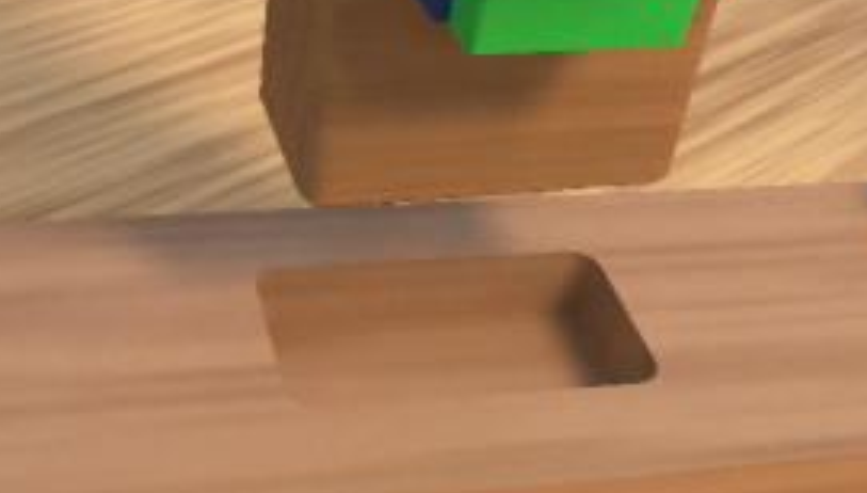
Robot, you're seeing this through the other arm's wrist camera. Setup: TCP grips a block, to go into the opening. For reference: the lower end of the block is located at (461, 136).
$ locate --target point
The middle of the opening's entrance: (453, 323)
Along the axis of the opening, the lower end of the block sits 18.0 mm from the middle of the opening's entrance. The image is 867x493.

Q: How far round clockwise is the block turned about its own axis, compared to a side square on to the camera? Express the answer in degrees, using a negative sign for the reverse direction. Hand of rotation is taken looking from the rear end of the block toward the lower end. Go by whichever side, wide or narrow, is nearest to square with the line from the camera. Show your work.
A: Across its lower end, its midline runs from (284, 148) to (627, 126)
Square to the camera, that would run from (282, 106) to (641, 168)
So it's rolled about 24° anticlockwise
Answer: -24

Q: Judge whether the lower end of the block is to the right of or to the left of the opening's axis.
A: Left

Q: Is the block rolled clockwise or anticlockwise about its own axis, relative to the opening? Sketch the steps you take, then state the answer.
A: Across its lower end, its midline runs from (284, 148) to (627, 126)
Matched to the opening, that would run from (282, 143) to (630, 130)
So it's rolled about 3° anticlockwise
Answer: Anticlockwise

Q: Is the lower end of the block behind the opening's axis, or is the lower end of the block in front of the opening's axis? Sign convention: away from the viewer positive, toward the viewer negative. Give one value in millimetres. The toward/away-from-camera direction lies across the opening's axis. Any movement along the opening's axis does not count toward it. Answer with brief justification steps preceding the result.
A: Lower end at (461, 136), opening at (453, 323)
Gap along the axis ≈ 18.0 mm
Pushed straight in, it lands at (436, 283)
Its miss has a component of 37.1 px away from the viewer
Scale that way ≈ 5.88 px/mm
Offset = 37.1 / 5.88 = 6.3 mm
Answer: +6.3
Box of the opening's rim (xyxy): [250, 250, 667, 411]
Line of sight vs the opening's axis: 52°
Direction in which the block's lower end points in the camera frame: [-0.11, 0.76, 0.64]
